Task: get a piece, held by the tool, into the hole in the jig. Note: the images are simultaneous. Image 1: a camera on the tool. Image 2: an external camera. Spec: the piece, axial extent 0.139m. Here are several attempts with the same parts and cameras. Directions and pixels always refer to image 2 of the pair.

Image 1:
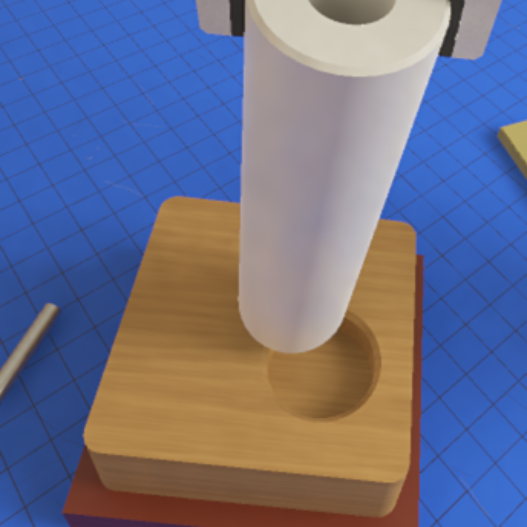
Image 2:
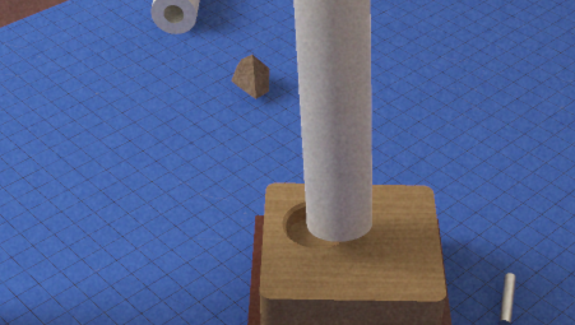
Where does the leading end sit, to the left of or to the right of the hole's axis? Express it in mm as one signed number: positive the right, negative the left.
11.3
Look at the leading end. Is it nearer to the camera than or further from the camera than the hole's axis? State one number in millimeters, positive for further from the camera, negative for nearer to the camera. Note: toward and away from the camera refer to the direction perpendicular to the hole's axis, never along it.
-12.3
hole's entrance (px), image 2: [317, 223]
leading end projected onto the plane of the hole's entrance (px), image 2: [338, 240]

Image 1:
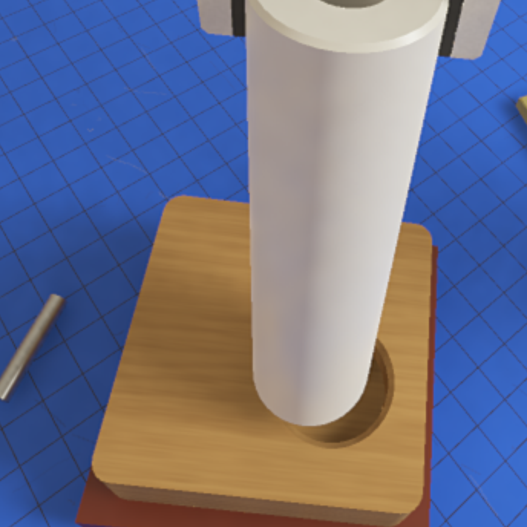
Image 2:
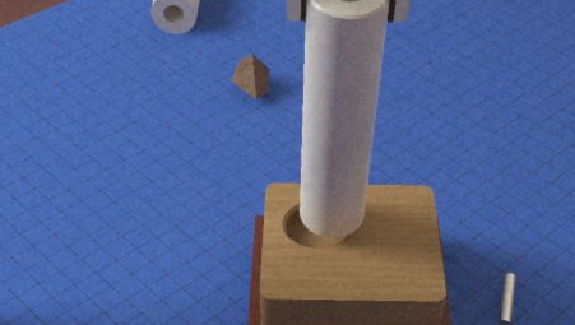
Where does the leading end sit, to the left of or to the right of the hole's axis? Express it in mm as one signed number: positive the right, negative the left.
7.2
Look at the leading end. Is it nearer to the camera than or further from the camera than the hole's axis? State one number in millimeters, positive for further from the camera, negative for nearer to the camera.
-0.5
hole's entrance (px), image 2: [317, 223]
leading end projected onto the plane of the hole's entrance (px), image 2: [331, 224]

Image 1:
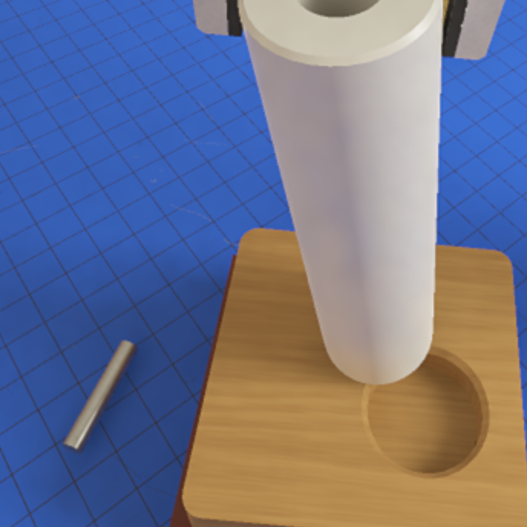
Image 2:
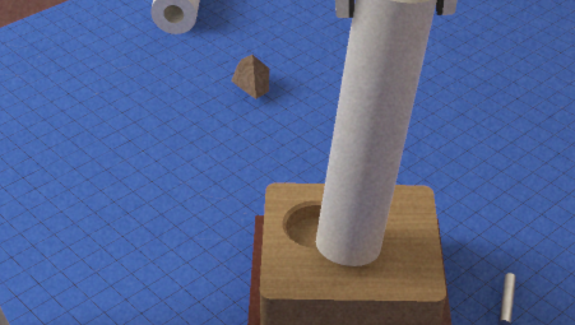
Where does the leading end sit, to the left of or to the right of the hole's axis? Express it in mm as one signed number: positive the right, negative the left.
16.2
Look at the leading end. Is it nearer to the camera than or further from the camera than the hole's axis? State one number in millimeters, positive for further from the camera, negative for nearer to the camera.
-19.6
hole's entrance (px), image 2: [317, 223]
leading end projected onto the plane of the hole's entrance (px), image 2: [347, 251]

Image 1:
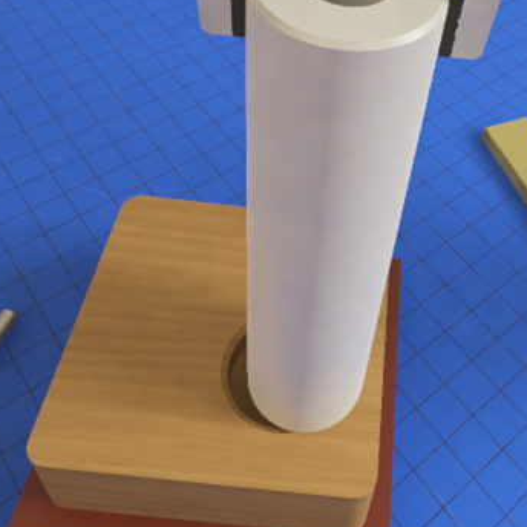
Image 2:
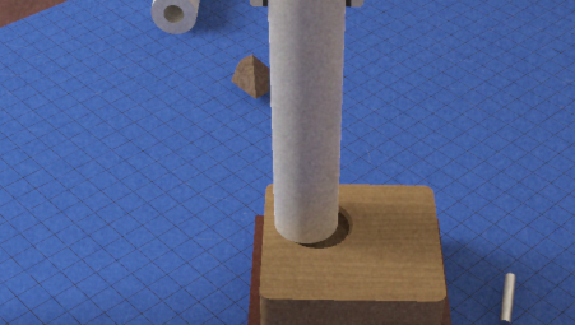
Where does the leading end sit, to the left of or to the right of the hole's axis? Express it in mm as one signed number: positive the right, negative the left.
-6.0
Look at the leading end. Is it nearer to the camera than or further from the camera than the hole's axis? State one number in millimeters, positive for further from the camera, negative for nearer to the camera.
1.1
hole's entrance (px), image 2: [317, 223]
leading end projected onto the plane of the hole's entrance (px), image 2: [306, 222]

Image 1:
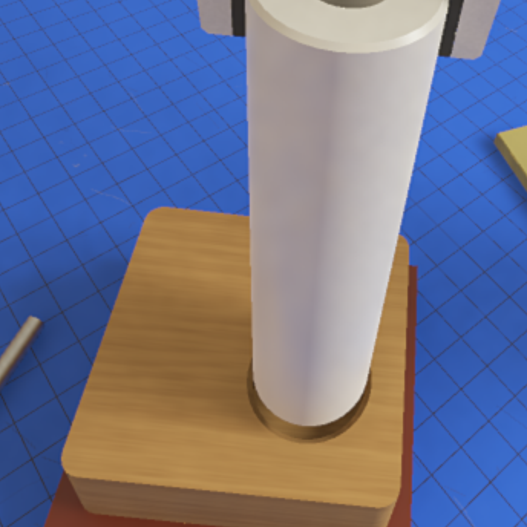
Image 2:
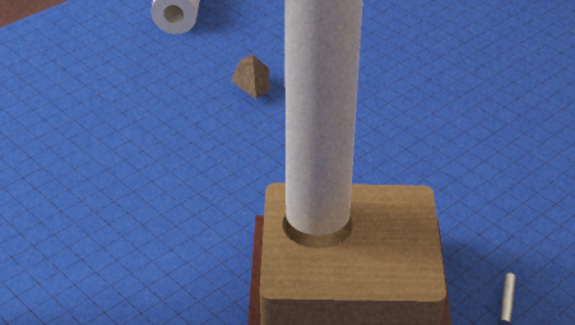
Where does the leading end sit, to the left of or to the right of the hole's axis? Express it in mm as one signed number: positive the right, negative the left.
0.0
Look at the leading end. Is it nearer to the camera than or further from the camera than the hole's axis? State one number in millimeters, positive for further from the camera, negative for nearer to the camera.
0.0
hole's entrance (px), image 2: [317, 223]
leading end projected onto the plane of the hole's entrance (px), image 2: [317, 223]

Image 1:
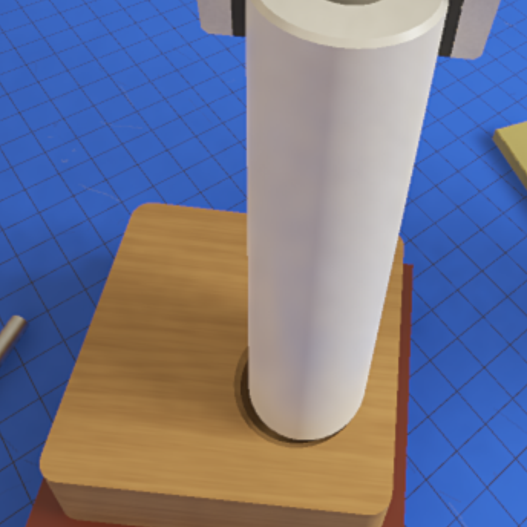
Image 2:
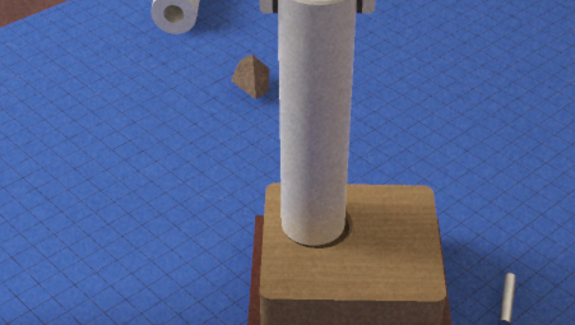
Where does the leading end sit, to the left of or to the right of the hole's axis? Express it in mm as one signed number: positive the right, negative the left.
-2.3
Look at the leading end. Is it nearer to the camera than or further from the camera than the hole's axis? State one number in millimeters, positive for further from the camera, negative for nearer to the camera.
0.1
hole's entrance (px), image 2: [317, 223]
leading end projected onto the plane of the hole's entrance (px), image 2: [313, 223]
